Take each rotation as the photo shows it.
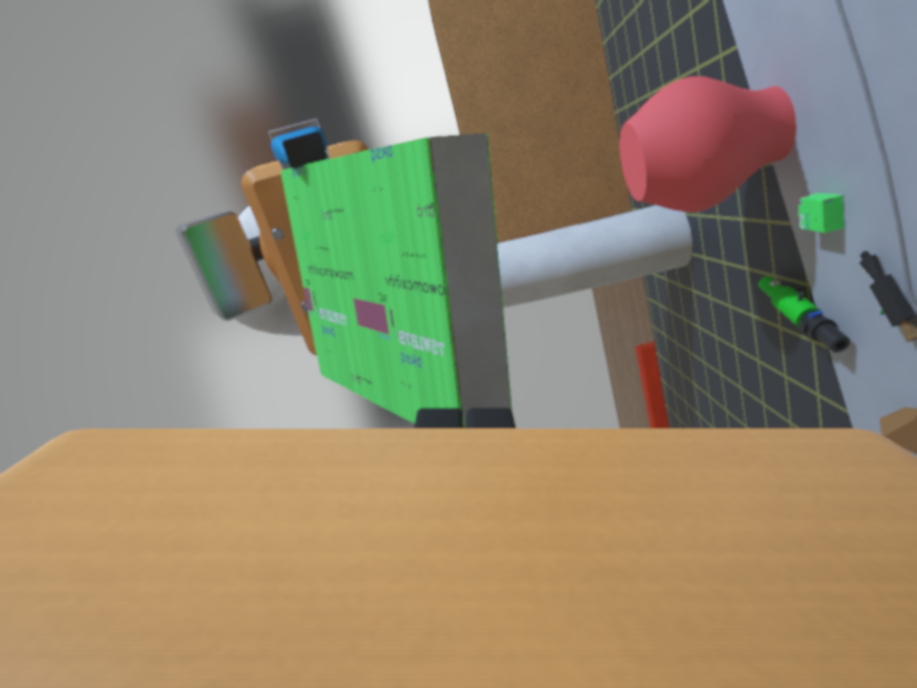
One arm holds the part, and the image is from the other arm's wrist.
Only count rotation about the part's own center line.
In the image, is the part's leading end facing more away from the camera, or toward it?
toward
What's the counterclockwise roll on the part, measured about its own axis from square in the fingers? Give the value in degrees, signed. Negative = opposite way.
-11
